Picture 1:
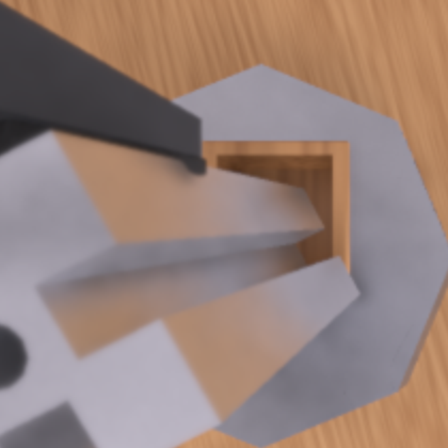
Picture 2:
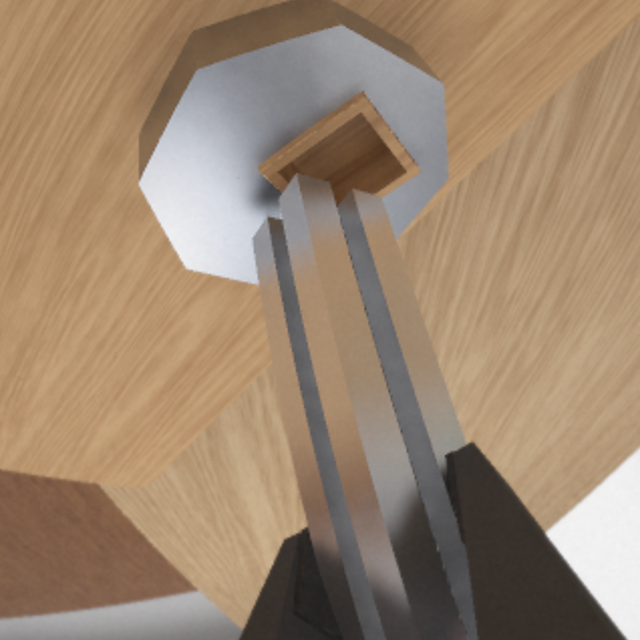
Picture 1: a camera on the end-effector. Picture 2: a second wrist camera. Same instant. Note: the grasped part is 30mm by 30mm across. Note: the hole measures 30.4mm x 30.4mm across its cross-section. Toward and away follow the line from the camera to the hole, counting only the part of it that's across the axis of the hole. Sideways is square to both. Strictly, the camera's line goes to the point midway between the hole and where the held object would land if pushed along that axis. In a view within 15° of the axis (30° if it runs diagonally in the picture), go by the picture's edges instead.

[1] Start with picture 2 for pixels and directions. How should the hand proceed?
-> Tilt the grasped part's back end 6° to the right and 5° nearer to the camera, pivoting on its tip. Turn it 27° clockwise, as seen from its back end. Move the grasped part 13.7 mm to the right and 7.1 mm nearer to the camera. Then slide it straight in.

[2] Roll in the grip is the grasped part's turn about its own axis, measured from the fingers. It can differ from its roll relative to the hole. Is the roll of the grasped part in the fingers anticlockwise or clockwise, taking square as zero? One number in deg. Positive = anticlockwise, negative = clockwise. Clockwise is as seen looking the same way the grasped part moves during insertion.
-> 27
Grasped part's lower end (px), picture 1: (279, 268)
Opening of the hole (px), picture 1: (274, 212)
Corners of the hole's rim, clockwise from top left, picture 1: (216, 154), (333, 155), (333, 270), (216, 270)
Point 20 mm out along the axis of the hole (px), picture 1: (252, 201)
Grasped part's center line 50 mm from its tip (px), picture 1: (227, 284)
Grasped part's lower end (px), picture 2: (315, 217)
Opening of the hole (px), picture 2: (344, 171)
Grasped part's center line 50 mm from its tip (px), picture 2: (352, 362)
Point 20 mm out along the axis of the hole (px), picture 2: (364, 213)
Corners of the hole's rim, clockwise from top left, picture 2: (276, 172), (361, 112), (407, 172), (331, 224)
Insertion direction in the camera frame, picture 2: [-0.37, -0.72, 0.59]
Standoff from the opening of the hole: 6.4 mm
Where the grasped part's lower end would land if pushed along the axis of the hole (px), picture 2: (310, 204)
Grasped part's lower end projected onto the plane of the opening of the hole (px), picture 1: (286, 270)
